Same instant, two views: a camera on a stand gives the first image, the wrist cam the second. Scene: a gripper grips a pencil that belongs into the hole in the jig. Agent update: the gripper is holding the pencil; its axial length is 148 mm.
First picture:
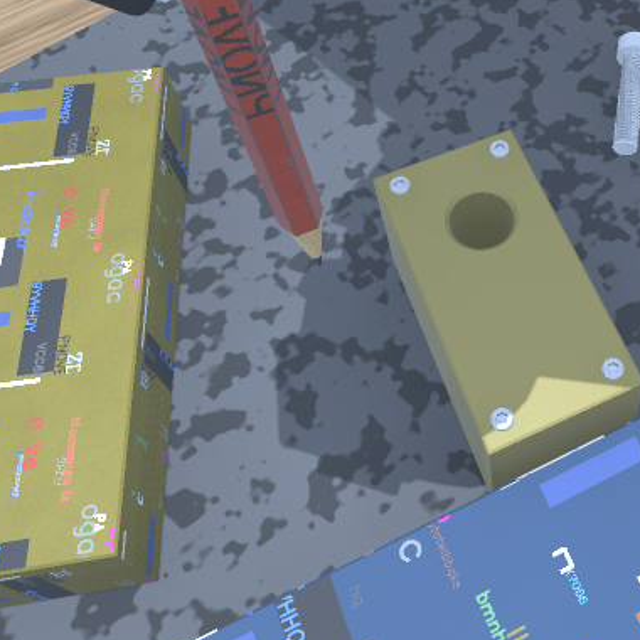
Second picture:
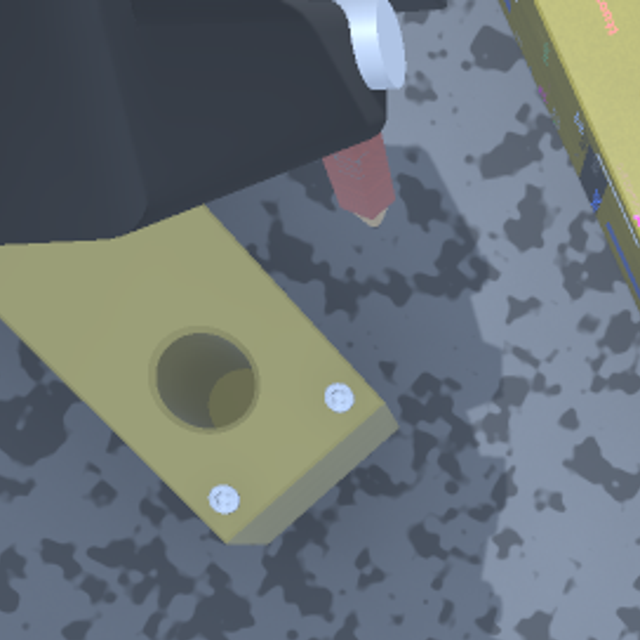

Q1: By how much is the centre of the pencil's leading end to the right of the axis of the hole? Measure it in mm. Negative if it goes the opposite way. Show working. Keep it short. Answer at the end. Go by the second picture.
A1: Leading end at [375, 226], hole at [204, 380]
Gap along the axis ≈ 5.7 mm
Pushed straight in, it lands at [378, 235]
Its miss has a component of 182.0 px right
Scale that way ≈ 6.03 px/mm
Offset = 182.0 / 6.03 = 30.2 mm
Final answer: 30.2
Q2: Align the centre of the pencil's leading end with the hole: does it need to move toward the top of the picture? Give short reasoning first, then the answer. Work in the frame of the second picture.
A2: Leading end at [375, 226], hole at [204, 380]
Gap along the axis ≈ 5.7 mm
Pushed straight in, it lands at [378, 235]
Its miss has a component of 152.7 px toward the top of the picture
Scale that way ≈ 5.96 px/mm
Offset = 152.7 / 5.96 = 25.6 mm
Final answer: no
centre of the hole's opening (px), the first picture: [481, 218]
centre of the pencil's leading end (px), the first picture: [319, 264]
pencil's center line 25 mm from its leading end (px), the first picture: [298, 209]
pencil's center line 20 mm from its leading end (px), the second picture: [365, 190]
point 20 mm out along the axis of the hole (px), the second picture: [175, 362]
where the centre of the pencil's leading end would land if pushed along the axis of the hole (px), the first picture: [324, 275]
